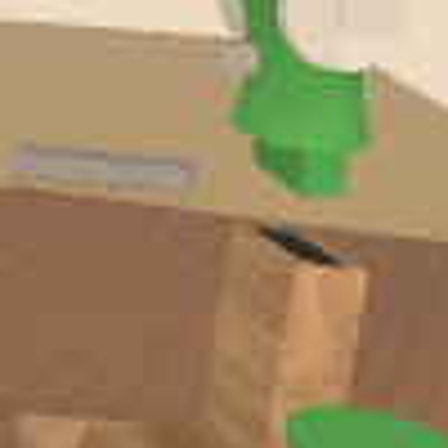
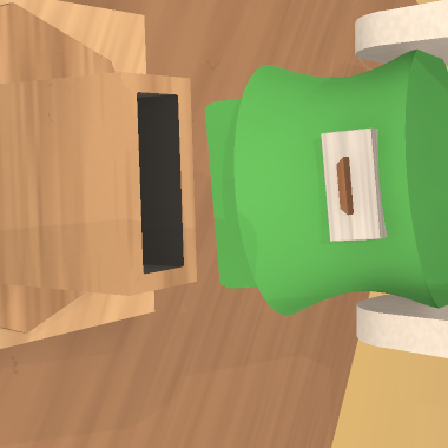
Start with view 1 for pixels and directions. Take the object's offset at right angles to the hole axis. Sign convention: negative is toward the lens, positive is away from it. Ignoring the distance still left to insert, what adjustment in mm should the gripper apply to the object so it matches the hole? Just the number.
-1.1

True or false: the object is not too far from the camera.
False

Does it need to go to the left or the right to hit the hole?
right

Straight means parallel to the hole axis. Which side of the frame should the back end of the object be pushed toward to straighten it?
Right

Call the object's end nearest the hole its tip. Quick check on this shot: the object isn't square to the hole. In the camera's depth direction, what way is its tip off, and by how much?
Away from the camera, 6°

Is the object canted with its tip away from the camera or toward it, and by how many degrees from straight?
Tip away from the camera, 6°
